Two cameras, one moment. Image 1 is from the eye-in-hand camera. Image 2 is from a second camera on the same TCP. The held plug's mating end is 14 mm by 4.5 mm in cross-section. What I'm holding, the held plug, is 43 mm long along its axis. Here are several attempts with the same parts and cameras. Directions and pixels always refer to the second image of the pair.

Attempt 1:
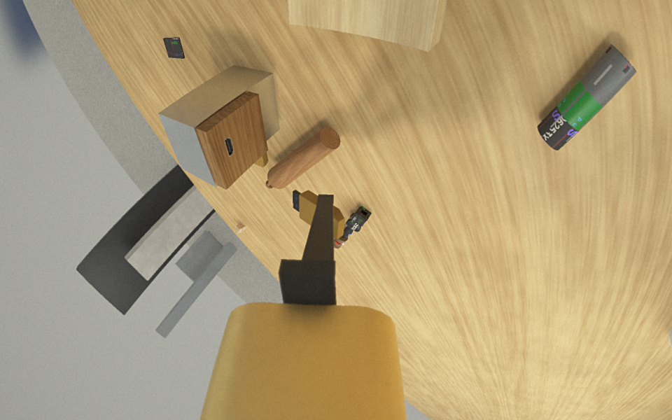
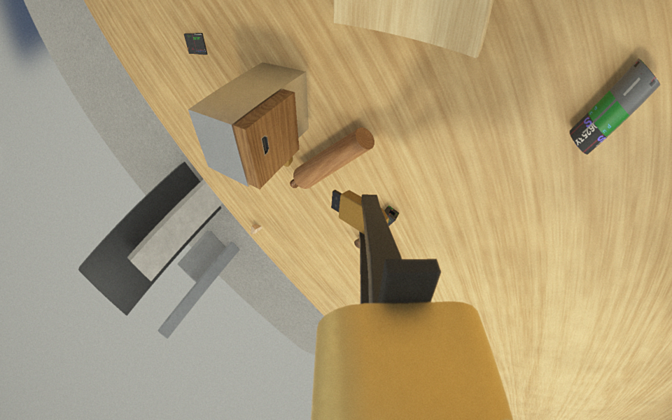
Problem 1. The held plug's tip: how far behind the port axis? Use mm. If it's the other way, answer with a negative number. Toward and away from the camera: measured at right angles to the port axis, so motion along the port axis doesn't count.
21
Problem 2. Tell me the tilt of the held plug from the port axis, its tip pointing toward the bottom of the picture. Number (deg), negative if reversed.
-5
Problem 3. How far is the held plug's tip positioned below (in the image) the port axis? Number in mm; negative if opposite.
15
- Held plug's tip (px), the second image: (333, 198)
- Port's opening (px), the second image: (265, 144)

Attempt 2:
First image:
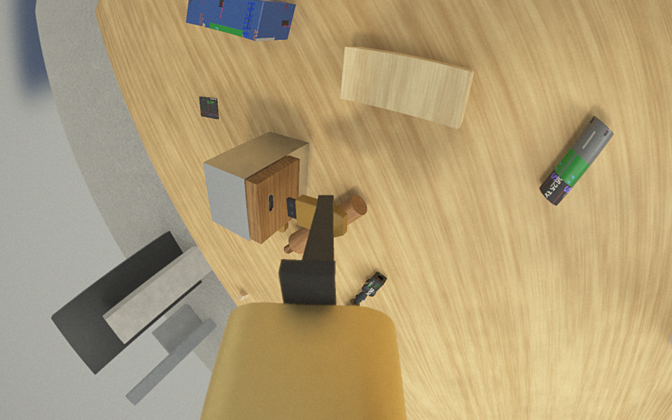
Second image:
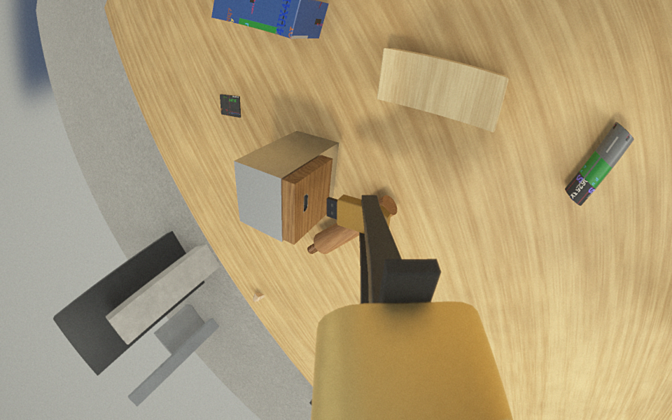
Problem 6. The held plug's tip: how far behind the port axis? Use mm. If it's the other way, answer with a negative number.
-16
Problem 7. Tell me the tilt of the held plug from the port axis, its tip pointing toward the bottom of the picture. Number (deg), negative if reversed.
4
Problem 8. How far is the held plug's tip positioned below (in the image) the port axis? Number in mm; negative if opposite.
-4
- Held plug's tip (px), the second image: (328, 205)
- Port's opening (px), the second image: (305, 202)

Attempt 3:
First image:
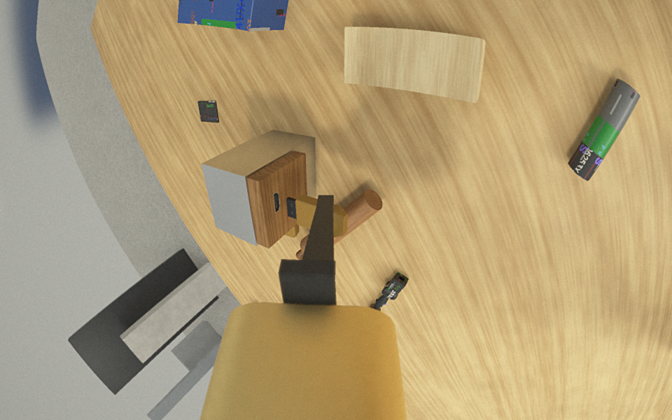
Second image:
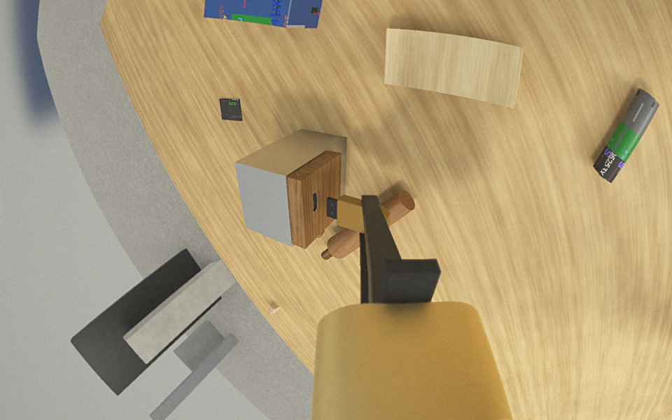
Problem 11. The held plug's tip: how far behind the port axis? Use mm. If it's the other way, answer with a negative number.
0
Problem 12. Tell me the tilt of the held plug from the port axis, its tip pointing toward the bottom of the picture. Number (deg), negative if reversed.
0
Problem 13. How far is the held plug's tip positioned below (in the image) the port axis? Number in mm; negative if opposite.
0
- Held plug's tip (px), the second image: (328, 205)
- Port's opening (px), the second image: (315, 201)

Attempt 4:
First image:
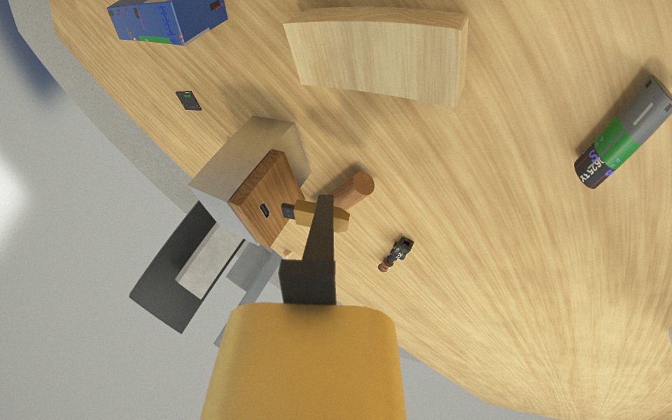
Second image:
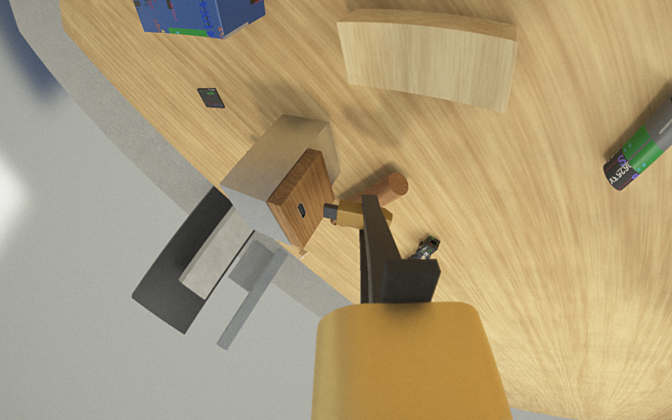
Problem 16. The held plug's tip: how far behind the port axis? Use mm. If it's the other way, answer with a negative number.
-10
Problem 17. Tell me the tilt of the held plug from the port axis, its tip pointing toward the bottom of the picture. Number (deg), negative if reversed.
8
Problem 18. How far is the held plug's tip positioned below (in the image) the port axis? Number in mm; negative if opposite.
-5
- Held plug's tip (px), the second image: (324, 209)
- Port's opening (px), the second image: (302, 210)

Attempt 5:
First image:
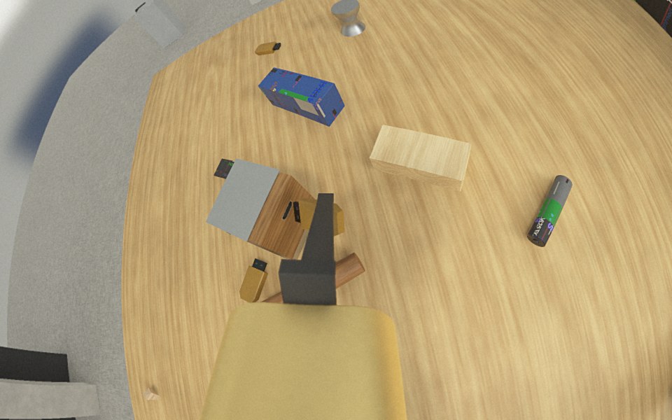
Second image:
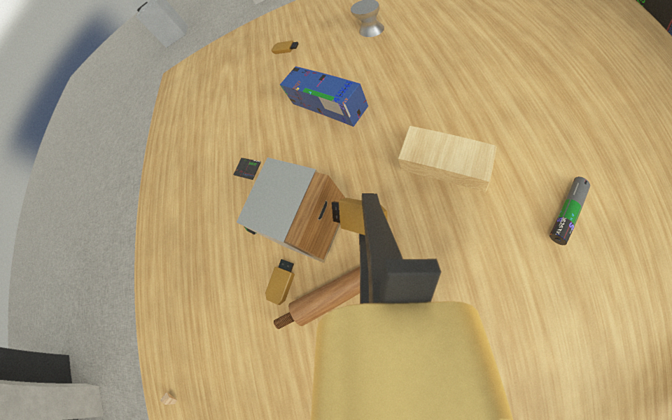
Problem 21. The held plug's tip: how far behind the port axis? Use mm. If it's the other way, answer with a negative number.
-8
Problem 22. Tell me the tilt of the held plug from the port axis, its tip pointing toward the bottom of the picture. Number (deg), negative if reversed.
3
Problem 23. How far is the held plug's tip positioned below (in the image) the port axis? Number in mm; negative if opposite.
-2
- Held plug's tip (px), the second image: (334, 210)
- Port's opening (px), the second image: (323, 210)

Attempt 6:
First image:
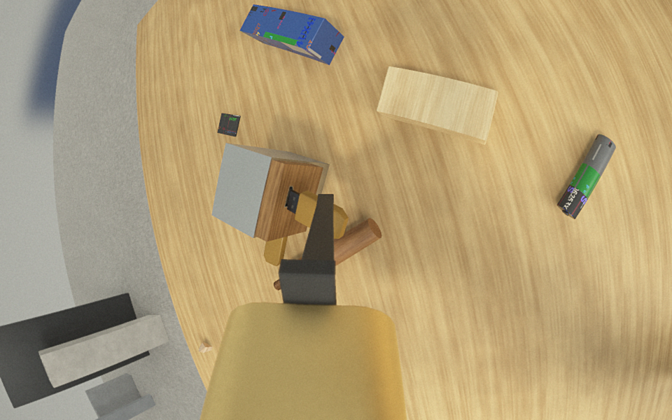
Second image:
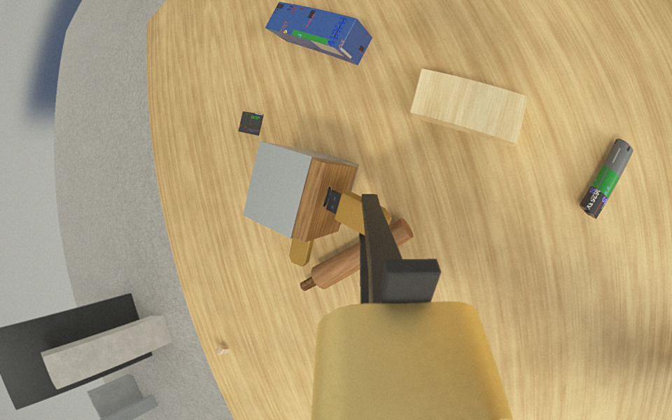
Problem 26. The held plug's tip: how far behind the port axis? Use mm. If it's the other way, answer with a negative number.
-5
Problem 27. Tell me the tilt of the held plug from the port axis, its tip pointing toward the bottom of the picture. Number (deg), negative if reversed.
-6
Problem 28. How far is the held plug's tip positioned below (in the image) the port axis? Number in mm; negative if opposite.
1
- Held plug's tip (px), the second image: (330, 199)
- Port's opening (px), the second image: (327, 196)
